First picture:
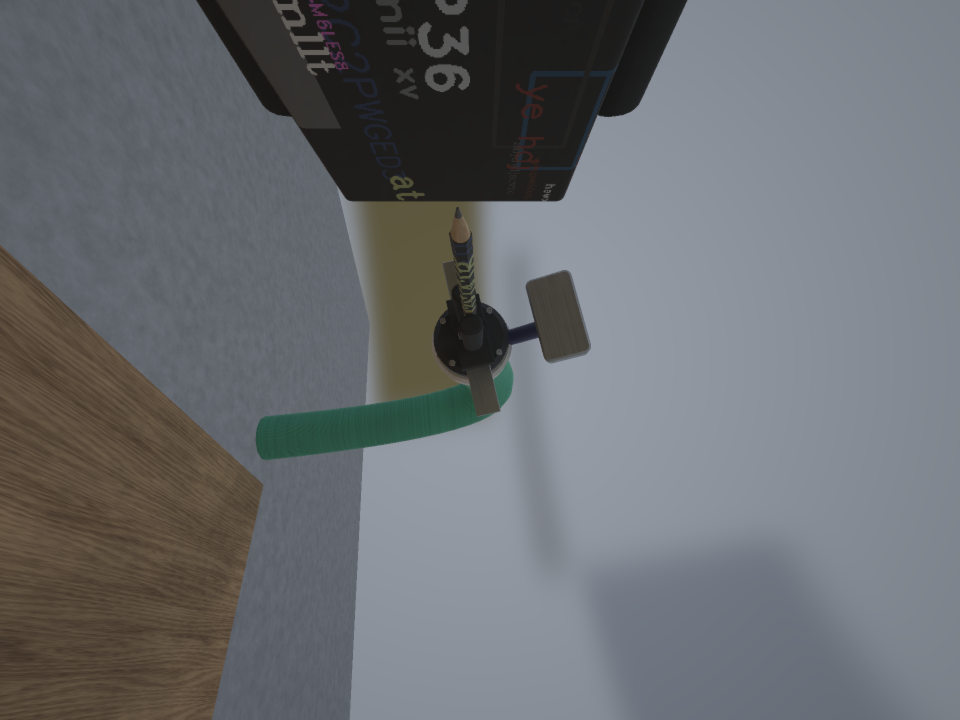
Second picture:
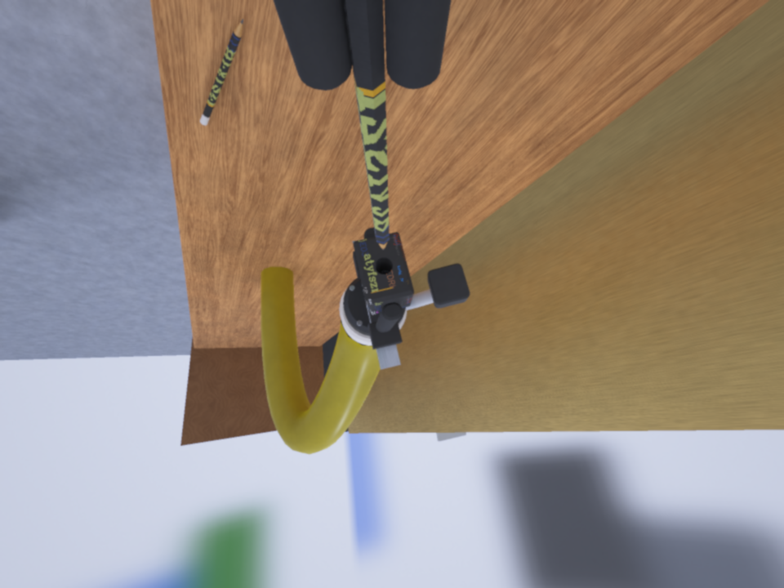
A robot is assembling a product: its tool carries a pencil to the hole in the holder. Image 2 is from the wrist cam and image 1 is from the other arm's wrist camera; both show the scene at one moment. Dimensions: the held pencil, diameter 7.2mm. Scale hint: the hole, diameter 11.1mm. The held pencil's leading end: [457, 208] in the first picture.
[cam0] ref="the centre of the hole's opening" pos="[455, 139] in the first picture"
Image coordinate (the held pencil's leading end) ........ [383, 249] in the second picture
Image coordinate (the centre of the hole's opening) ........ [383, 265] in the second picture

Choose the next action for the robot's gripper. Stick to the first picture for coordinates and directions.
It's lined up and straight, so guide it straight in.
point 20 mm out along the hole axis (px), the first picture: [460, 195]
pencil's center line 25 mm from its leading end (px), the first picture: [462, 248]
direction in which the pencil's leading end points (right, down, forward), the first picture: [0.00, -0.12, -0.99]
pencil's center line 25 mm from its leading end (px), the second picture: [381, 228]
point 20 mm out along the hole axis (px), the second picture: [382, 254]
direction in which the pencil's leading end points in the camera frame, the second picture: [0.00, 0.22, 0.97]
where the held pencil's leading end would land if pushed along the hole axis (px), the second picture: [384, 263]
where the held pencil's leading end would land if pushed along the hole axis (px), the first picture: [450, 143]
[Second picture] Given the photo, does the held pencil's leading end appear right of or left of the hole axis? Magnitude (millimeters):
0.6 mm right
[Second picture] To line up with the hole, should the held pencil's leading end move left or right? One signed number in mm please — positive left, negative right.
0.6
